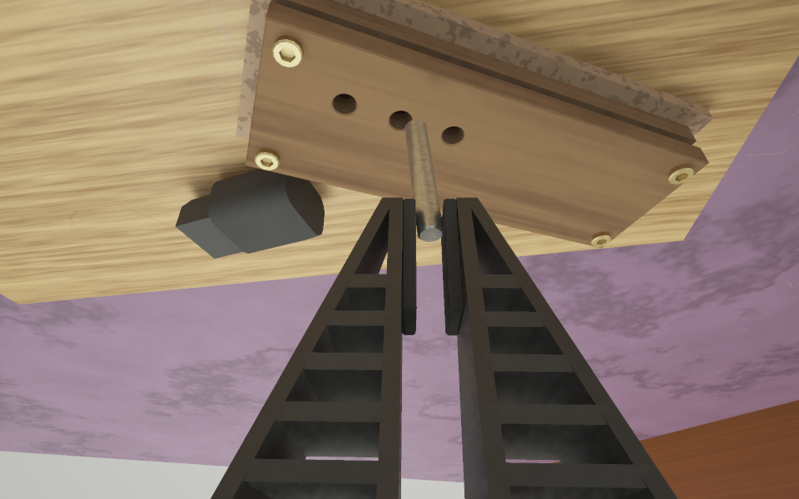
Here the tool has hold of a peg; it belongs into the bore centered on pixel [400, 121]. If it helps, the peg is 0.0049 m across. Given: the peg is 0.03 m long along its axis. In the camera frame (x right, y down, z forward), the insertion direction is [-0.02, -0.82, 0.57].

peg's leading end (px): (415,127)
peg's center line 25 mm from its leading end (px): (428,215)
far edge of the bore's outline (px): (401,130)
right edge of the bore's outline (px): (412,120)
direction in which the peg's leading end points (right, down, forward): [-0.07, -0.82, 0.57]
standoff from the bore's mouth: 13 mm
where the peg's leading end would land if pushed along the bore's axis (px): (413,89)
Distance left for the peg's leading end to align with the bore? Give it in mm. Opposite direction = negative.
3
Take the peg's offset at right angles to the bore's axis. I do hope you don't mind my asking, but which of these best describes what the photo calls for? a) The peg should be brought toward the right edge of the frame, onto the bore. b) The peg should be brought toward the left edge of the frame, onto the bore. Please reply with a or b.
b
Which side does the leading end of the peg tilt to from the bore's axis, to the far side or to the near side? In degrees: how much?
0 degrees
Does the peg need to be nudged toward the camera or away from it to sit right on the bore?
Away from it
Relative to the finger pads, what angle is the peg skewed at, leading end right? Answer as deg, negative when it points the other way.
-5
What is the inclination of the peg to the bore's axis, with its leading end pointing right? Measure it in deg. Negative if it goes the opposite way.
-3
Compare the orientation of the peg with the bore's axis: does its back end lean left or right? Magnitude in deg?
right, 3 degrees
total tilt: 3 degrees
